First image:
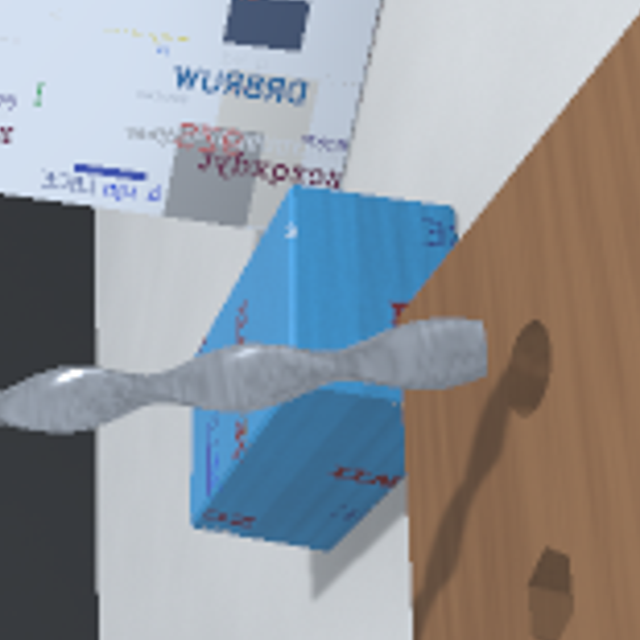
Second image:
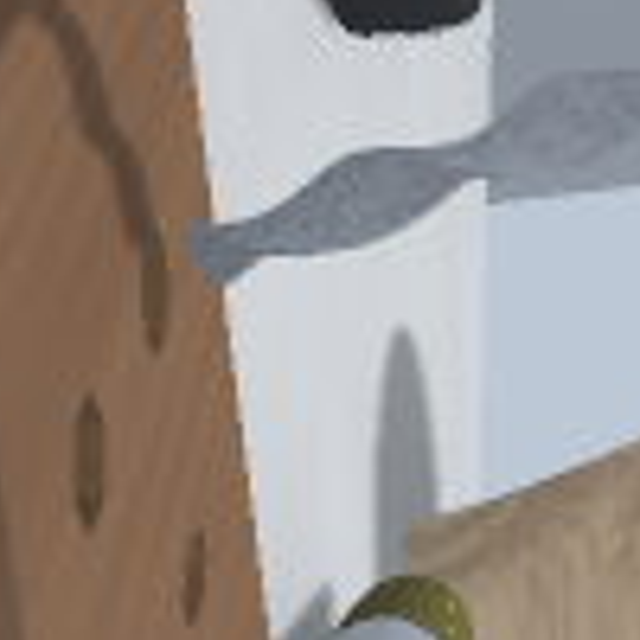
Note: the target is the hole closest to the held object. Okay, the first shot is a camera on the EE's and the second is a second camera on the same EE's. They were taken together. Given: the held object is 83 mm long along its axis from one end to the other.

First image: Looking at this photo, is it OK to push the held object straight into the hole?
Not yet. Swing the held object's tail end 18 deg toward the top of the picture and 12 deg nearer to the camera, pivoting on its leading end. Move the held object 1 mm toward the bottom of the picture and 2 mm nearer to the camera. Then guide it straight in.
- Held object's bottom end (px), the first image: (483, 348)
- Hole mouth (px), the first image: (528, 368)
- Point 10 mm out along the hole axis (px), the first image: (402, 349)
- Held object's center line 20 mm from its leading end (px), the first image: (236, 378)
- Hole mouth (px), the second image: (155, 289)
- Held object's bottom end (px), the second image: (205, 256)
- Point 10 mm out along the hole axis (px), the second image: (308, 270)
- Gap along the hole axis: 3 mm
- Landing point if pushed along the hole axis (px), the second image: (158, 261)
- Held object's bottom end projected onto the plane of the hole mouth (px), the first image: (521, 353)
